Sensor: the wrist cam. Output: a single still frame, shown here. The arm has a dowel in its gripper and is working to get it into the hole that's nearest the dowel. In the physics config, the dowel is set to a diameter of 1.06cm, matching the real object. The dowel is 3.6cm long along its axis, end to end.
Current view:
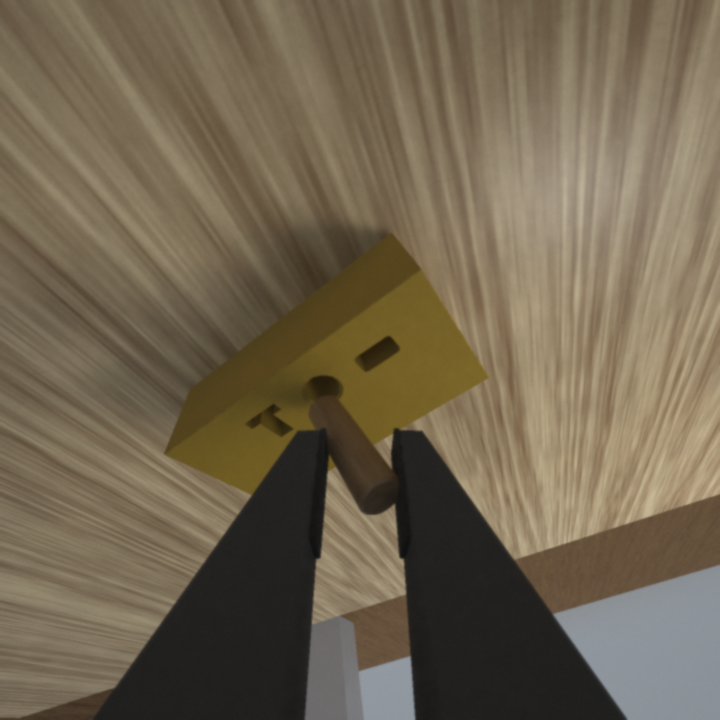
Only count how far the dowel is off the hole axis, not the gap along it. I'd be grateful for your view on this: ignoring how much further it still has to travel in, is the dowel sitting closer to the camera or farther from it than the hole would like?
farther

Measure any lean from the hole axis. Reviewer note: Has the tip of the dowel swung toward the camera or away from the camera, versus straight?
The tip has swung 10° away from the camera.

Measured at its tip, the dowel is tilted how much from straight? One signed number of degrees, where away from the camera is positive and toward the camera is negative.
+10°

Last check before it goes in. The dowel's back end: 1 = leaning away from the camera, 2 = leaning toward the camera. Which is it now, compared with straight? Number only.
2

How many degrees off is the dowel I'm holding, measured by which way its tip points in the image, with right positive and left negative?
-17°

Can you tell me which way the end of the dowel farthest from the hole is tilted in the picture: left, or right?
Right
